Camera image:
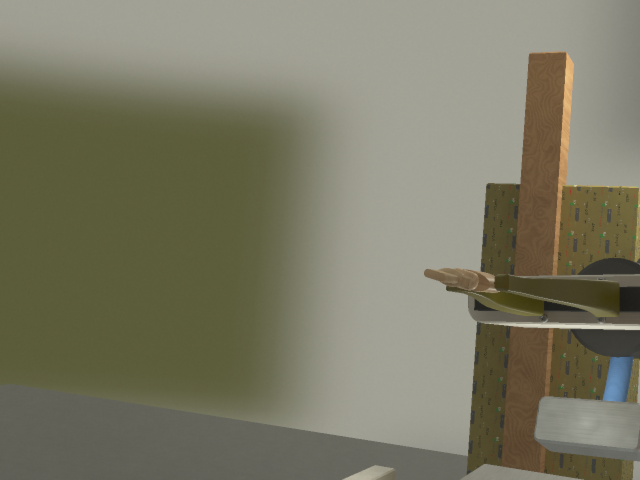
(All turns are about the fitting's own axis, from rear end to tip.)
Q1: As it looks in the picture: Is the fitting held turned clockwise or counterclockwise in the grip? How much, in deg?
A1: 16° clockwise

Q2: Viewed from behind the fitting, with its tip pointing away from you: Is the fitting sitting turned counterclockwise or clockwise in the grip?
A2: counterclockwise

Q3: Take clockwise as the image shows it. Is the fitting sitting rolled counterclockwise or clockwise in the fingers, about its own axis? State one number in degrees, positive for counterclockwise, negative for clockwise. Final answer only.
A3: -16

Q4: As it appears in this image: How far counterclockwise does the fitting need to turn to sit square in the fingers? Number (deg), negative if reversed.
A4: 16
